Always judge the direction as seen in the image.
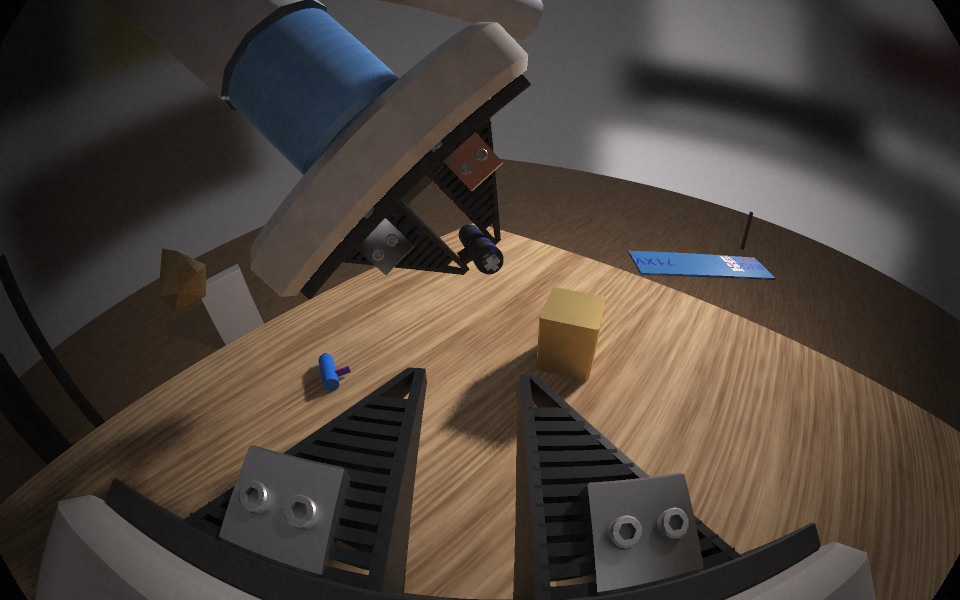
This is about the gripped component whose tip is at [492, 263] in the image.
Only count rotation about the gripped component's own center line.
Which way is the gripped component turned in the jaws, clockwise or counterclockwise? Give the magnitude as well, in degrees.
clockwise, 9°
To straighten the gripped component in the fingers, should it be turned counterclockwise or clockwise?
counterclockwise
